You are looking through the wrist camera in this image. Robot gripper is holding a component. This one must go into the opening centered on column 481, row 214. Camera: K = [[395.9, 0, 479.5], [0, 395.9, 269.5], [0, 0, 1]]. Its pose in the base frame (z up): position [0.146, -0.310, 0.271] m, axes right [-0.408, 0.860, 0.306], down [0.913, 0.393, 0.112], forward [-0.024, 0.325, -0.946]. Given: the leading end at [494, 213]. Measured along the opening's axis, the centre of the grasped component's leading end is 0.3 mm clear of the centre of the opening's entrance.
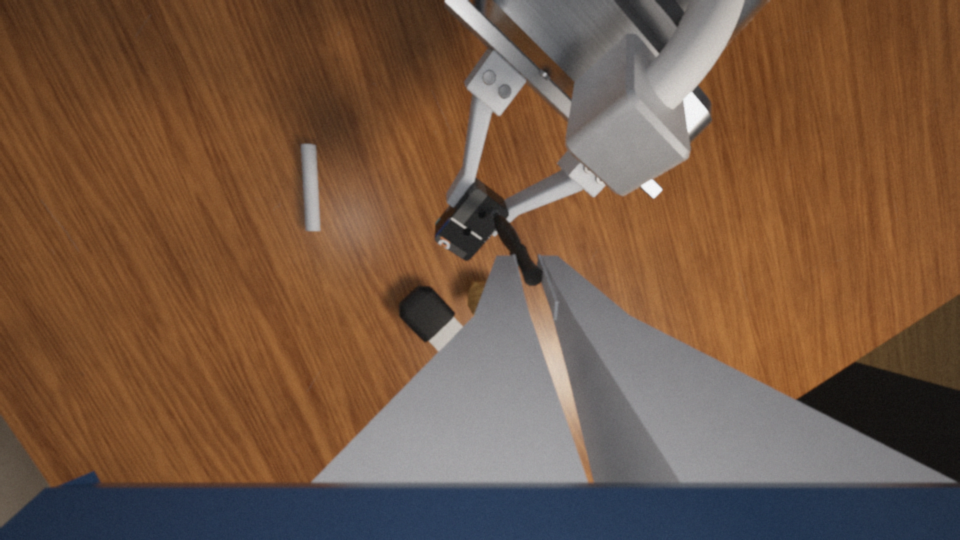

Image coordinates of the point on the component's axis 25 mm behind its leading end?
[508, 235]
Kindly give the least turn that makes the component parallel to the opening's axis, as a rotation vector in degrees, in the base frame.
[3, 5, -2]
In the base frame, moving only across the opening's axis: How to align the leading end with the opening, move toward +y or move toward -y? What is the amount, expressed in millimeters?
4.8 mm -y
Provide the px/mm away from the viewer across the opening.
2.0
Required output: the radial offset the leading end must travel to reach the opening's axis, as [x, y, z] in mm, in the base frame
[3.0, -4.8, -1.6]
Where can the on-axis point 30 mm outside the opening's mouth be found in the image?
[488, 245]
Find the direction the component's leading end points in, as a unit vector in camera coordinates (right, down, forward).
[-0.18, -0.48, 0.86]
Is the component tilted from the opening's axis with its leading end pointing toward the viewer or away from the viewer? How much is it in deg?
1 degree away
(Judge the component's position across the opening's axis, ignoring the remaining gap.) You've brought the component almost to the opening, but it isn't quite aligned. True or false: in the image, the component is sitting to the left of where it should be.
False
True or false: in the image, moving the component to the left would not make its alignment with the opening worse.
True
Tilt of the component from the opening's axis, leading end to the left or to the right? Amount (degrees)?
6 degrees left
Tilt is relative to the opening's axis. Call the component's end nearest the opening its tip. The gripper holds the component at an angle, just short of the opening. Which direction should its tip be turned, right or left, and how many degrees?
Right, 6 degrees
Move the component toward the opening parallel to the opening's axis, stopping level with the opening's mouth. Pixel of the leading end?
[494, 212]
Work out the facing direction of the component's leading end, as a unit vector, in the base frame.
[-0.38, -0.06, -0.92]
